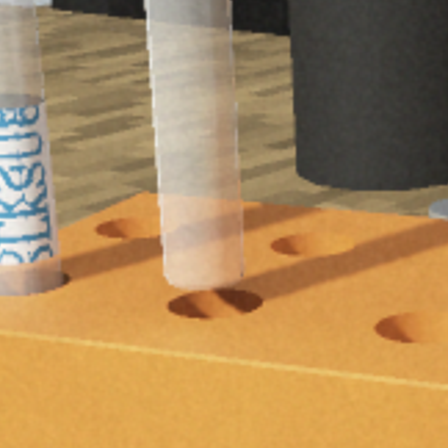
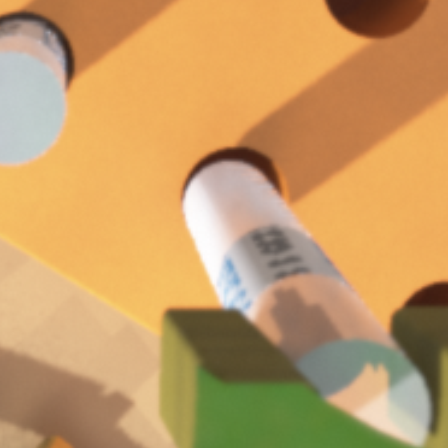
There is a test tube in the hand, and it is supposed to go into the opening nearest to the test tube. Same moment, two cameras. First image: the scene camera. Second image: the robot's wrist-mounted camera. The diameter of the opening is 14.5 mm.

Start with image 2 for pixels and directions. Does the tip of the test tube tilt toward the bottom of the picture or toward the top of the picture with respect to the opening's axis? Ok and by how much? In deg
0°
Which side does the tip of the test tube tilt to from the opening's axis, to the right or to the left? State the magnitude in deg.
0°
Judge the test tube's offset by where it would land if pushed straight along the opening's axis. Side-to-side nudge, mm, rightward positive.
1.2 mm
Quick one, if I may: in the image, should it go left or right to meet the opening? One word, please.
right
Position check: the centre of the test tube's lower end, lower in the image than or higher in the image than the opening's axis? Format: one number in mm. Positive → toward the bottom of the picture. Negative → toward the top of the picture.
0.0
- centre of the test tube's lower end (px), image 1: (205, 279)
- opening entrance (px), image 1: (215, 303)
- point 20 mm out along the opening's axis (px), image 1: (206, 173)
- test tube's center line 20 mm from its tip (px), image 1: (197, 148)
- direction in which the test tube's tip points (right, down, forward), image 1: [0.00, 0.94, 0.34]
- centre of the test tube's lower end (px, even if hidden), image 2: (228, 204)
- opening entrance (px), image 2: (235, 199)
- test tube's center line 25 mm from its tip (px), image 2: (250, 240)
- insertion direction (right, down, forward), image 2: [0.05, -0.14, 0.99]
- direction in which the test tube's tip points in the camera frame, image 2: [0.04, -0.15, 0.99]
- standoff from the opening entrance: 3.9 mm
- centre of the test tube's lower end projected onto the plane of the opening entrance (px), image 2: (225, 199)
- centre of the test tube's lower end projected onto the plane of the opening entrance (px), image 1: (206, 304)
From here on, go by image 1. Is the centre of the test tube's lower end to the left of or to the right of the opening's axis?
left
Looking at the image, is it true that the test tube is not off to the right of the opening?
Yes
